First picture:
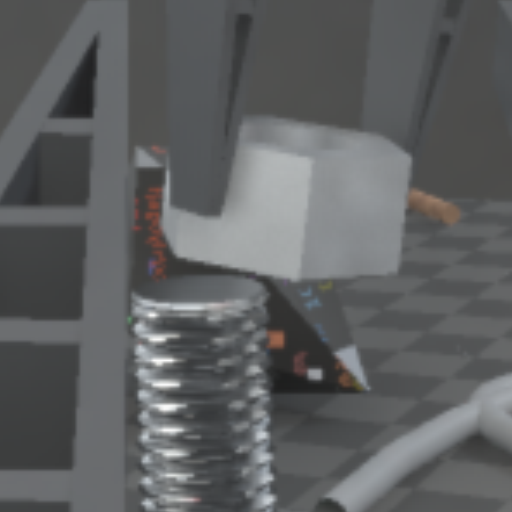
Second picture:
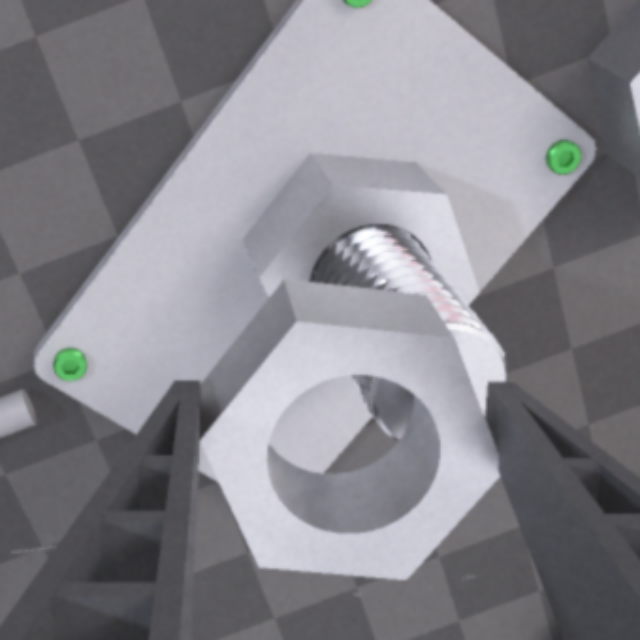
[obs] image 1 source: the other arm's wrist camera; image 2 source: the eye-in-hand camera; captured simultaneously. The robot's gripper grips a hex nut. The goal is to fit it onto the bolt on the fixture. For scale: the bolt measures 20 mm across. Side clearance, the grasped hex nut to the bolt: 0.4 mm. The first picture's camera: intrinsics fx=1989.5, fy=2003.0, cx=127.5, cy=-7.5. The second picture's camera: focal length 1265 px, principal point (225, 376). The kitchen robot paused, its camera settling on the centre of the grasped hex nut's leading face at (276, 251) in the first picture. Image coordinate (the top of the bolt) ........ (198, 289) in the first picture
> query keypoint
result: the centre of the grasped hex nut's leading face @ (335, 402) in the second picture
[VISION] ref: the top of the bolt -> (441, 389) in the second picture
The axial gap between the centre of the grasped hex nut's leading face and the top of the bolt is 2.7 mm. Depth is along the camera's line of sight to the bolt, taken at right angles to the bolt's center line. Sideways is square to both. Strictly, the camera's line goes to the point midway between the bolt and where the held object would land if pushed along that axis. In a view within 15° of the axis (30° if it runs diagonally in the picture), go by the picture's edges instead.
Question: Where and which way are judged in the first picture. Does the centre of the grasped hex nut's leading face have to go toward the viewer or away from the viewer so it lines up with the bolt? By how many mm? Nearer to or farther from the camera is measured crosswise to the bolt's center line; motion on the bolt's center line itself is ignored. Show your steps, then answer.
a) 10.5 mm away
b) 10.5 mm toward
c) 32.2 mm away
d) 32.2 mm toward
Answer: The first picture: leading end at (276, 251), bolt at (198, 289)
The second picture: leading end at (335, 402), bolt at (441, 389)
Let g be the gap along the axis, d the offset away from the first picture's camera, and s the offset to the right in the first picture
s ≈ 11.3 mm
In the first picture it looks 4.9 mm out along the axis: 0.97 g + 0.23 d = 4.9
In the second picture it looks -12.4 mm across the axis (right is positive): -0.98 d - 0.19 s = -12.4
Solving: g = 2.6 mm, d = 10.5 mm
Final answer: b
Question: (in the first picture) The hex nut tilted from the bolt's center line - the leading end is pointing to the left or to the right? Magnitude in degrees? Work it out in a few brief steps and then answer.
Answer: Leading end at (276, 251)
10 mm back along its center line: (283, 183)
If it were straight, that would be at (273, 183)
The difference has a component of 10.6 px to the right
At about 6.89 px/mm, that's 10.6 / 6.89 = 1.5 mm
Its tail end leans asin(1.5 / 10) = 9° that way, so its leading end points to the left
Final answer: left, 9°
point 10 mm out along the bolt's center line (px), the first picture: (195, 218)
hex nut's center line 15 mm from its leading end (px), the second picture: (351, 449)
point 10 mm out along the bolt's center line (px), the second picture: (464, 425)
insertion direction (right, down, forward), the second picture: [-0.16, -0.45, 0.88]
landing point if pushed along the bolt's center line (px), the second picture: (330, 392)
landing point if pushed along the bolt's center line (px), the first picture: (276, 270)
